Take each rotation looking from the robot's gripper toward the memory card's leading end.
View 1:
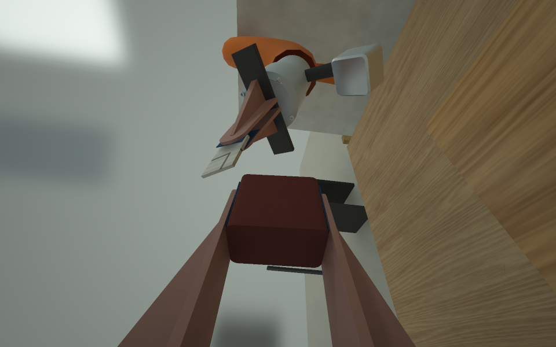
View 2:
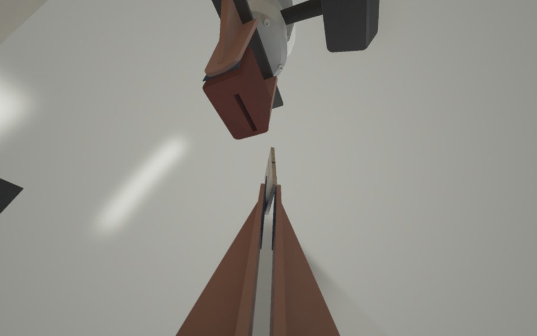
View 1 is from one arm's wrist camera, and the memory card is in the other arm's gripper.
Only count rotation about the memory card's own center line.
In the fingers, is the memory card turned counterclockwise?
No
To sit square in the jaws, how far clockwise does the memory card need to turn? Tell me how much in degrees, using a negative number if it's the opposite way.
-7
